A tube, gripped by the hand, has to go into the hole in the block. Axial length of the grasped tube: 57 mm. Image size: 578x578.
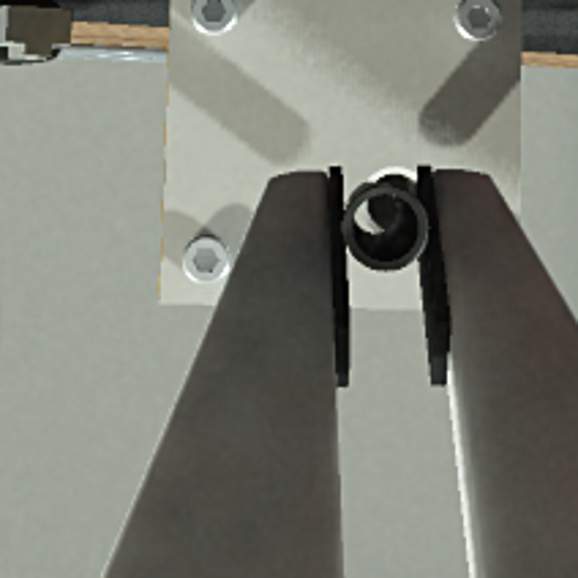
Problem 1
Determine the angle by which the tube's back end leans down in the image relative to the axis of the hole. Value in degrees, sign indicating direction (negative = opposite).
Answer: -2
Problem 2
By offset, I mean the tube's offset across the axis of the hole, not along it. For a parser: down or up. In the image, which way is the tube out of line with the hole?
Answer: down
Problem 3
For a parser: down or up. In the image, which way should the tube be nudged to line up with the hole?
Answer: up
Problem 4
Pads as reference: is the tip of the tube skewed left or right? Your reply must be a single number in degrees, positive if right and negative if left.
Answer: 2
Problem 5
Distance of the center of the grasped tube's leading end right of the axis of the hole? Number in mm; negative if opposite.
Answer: -3
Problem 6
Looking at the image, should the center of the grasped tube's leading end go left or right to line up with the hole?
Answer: right
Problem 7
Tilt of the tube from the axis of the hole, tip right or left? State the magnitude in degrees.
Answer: right, 2°
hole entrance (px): (395, 202)
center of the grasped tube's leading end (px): (375, 210)
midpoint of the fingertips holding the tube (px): (378, 194)
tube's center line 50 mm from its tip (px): (383, 224)
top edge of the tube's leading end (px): (375, 180)
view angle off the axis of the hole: 5°
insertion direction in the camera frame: [0.00, 0.12, 0.99]
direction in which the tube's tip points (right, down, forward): [0.04, 0.16, 0.99]
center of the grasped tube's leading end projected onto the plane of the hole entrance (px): (373, 207)
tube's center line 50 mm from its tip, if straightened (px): (409, 246)
